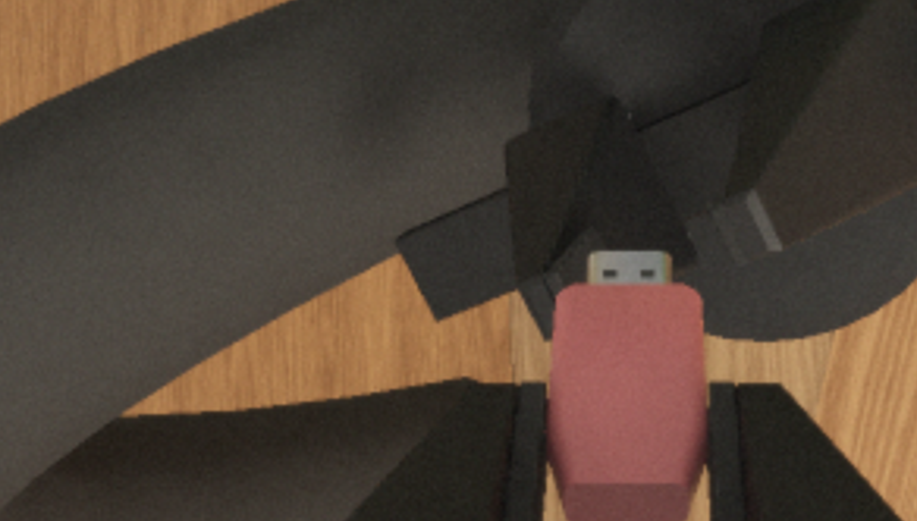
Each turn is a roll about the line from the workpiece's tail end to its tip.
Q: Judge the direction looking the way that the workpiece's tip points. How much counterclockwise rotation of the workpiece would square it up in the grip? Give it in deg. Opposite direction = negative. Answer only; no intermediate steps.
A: 0
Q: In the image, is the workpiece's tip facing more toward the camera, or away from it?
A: away
